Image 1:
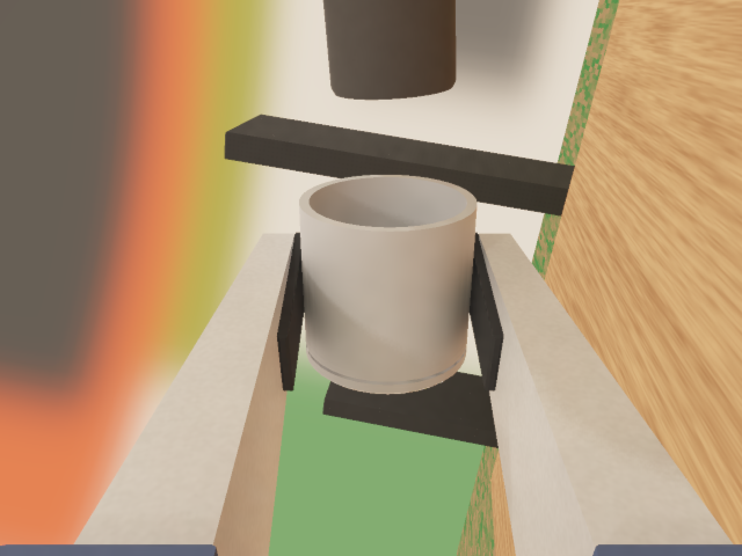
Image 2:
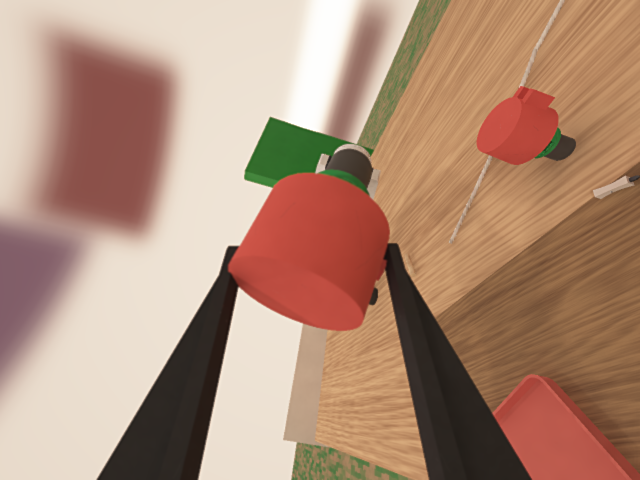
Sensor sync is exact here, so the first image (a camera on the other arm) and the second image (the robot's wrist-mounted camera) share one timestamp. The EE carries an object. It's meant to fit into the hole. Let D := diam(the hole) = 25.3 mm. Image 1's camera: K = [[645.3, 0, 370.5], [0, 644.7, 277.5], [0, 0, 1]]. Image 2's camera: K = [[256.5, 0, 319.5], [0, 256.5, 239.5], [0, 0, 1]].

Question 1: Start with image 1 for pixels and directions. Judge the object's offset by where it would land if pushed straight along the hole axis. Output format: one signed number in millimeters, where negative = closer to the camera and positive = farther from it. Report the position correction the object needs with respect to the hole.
-28

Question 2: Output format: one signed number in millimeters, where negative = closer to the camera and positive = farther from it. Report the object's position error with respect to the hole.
28

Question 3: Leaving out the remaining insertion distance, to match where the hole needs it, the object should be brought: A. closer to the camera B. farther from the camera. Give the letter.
A

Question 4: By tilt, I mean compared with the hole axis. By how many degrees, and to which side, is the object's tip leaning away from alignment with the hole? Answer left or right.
4 degrees, right

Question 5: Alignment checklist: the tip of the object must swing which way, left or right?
left

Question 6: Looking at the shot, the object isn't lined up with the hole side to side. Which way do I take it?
Left

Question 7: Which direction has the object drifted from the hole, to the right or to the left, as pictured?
It has drifted to the right.
